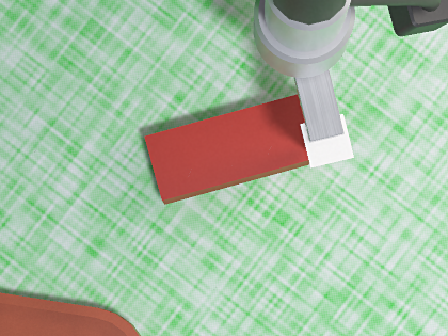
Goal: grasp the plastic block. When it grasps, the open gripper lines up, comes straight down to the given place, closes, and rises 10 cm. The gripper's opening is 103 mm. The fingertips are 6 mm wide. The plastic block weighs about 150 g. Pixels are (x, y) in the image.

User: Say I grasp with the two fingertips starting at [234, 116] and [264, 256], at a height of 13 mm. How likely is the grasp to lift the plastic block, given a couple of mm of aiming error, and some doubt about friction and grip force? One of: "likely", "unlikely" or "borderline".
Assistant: borderline
